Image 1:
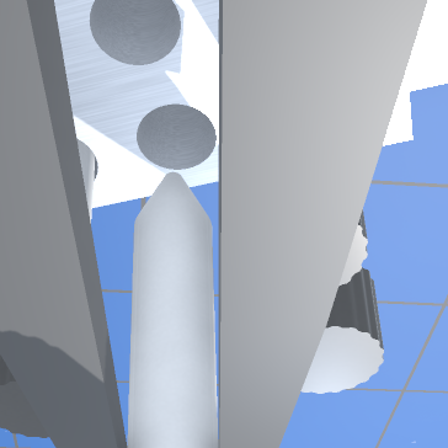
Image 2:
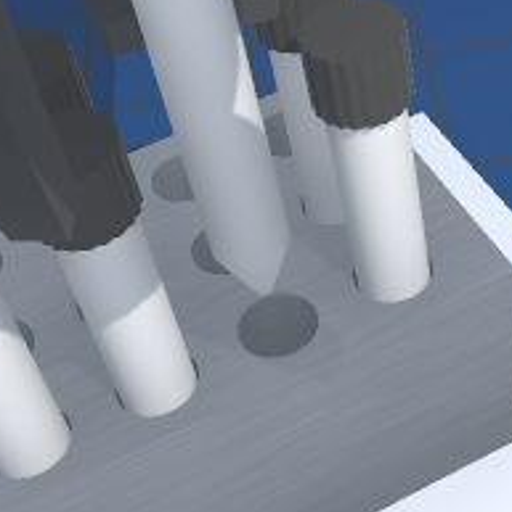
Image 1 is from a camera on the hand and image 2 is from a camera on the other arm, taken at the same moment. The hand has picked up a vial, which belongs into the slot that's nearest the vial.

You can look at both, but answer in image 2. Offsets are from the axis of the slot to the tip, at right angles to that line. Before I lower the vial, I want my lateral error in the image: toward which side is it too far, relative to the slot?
The left.
